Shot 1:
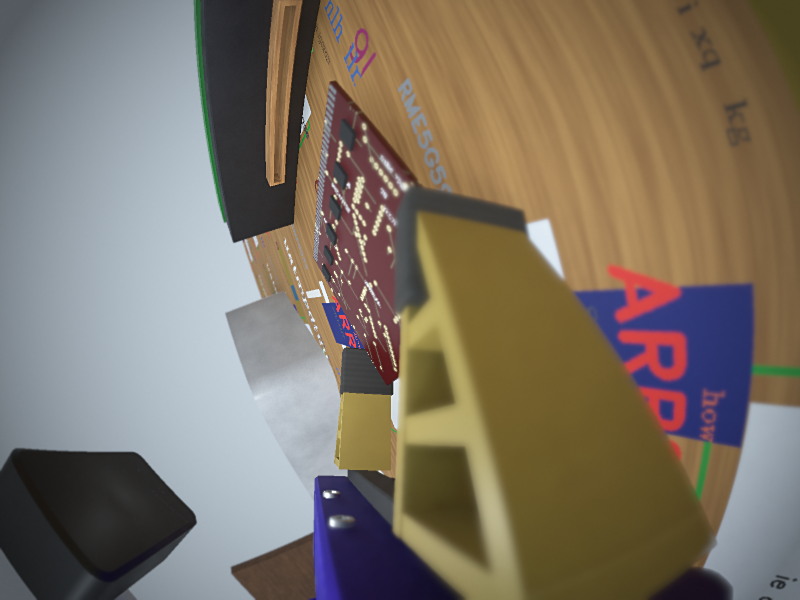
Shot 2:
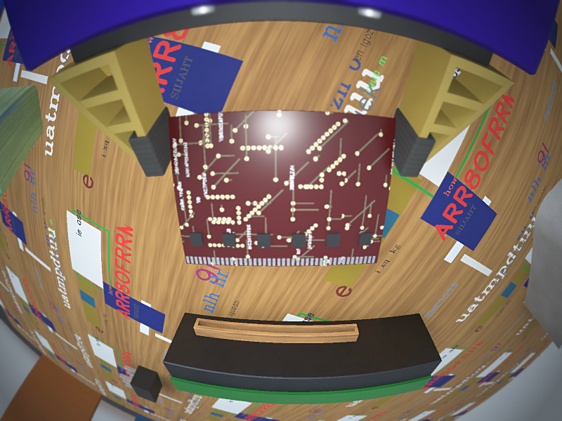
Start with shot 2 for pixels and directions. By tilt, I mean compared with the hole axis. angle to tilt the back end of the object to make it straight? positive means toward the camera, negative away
+3°
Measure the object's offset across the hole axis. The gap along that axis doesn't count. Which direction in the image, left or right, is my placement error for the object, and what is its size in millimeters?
Right, 3.5 mm
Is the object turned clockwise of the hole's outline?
No.
